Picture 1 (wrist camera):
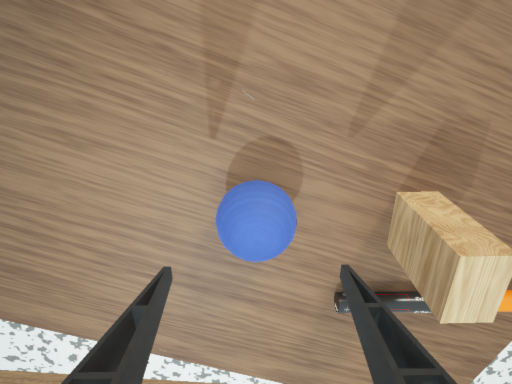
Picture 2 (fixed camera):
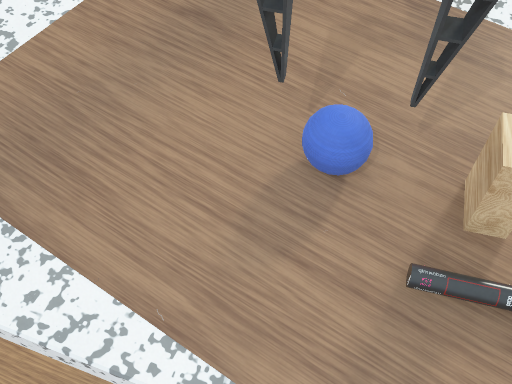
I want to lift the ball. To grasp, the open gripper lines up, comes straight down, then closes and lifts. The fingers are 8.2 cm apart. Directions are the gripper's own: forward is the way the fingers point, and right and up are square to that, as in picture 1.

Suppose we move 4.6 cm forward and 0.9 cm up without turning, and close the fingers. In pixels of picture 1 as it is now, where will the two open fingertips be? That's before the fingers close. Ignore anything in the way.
[188, 211] and [323, 210]

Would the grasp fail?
No

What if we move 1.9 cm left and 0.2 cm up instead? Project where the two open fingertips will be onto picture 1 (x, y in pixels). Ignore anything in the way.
[131, 269] and [301, 268]

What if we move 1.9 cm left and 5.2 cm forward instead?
[160, 219] and [289, 218]

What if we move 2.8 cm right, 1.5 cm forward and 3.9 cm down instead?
[234, 307] and [375, 306]

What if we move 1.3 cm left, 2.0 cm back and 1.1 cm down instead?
[135, 322] and [320, 320]
